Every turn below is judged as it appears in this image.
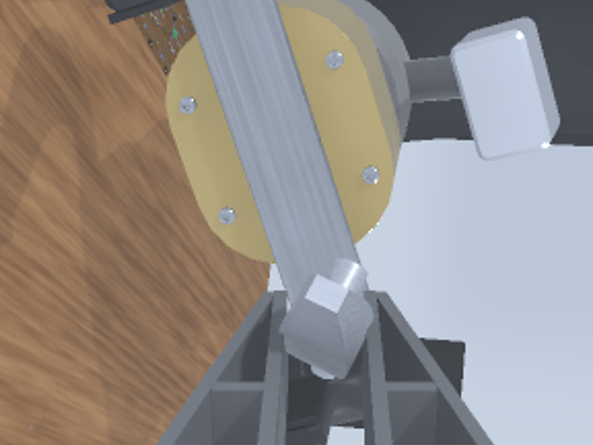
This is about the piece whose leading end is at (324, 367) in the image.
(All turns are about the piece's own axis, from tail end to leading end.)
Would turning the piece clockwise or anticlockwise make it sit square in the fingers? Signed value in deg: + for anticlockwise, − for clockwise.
+27
